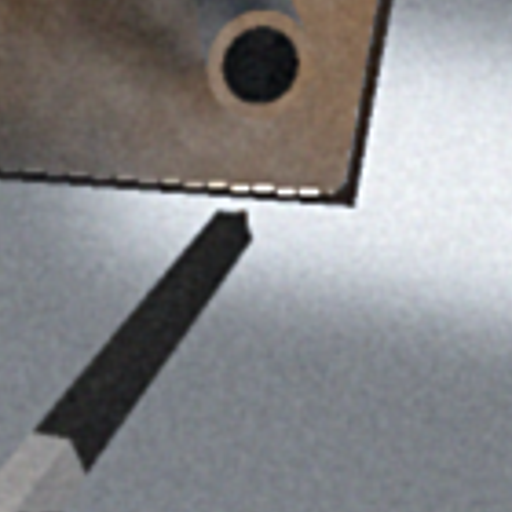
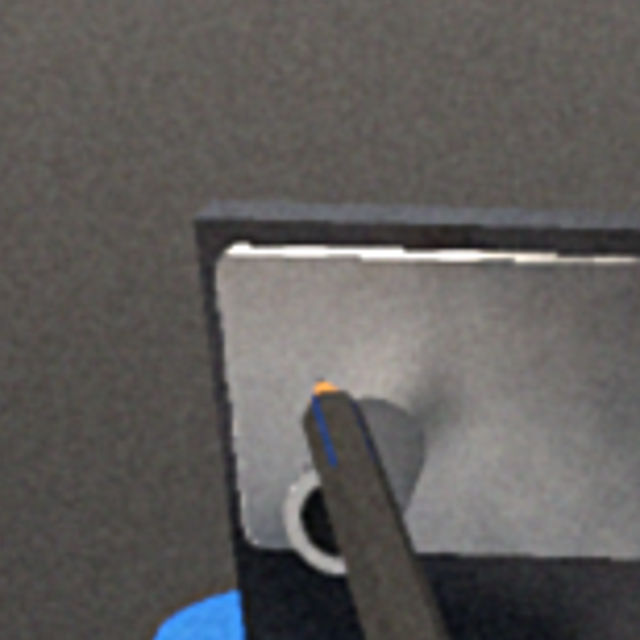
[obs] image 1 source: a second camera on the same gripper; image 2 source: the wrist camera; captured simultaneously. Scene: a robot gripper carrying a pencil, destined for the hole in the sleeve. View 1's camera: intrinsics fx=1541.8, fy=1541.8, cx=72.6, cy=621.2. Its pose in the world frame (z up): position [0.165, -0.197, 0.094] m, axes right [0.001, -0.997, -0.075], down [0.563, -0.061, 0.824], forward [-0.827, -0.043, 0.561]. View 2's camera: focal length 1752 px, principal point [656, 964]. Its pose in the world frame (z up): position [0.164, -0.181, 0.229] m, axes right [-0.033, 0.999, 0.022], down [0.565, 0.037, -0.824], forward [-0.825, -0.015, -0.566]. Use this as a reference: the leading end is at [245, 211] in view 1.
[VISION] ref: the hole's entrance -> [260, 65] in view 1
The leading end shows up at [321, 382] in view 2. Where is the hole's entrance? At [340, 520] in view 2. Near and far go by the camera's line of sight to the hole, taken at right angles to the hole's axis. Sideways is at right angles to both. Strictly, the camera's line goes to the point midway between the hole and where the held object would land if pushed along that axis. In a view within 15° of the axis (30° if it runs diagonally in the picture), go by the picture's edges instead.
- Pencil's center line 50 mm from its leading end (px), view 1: [159, 322]
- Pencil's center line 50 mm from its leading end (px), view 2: [379, 555]
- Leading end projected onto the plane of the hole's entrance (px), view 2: [327, 371]
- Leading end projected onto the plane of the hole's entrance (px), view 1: [242, 200]

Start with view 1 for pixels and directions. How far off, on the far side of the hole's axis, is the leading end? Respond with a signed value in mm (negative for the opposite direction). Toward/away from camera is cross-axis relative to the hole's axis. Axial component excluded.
17.5

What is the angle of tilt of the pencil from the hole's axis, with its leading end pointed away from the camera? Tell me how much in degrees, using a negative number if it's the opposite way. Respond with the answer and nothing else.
9.3

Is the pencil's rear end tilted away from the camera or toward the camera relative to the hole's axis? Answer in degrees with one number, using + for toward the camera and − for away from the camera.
9.3

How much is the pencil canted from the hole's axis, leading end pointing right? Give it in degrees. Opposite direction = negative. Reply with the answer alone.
13.6

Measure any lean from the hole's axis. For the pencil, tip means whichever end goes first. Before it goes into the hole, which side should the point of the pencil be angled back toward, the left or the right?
It should be angled back toward the left.

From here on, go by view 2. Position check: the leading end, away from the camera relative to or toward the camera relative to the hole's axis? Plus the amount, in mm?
Toward, 16.2 mm

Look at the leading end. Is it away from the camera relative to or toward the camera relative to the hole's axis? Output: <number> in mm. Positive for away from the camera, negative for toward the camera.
-16.2

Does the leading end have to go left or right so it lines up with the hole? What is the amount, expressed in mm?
Right, 9.7 mm

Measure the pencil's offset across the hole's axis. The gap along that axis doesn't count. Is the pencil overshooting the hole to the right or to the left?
left
